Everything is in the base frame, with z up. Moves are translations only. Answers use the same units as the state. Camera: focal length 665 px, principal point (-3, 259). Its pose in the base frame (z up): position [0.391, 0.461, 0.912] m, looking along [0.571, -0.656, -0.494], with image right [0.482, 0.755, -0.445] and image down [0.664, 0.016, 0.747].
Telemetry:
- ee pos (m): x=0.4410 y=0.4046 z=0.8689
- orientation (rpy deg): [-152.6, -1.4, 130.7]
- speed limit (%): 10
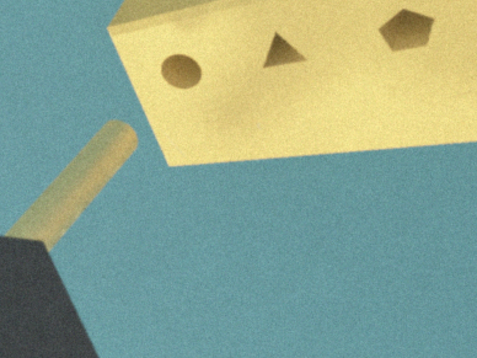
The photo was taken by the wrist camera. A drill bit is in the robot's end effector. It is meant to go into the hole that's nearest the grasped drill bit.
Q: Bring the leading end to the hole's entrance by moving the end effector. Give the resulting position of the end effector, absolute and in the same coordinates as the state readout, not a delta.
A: x=0.4437 y=0.4071 z=0.8504

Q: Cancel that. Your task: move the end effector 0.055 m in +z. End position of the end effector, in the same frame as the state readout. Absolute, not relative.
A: x=0.4410 y=0.4046 z=0.9239
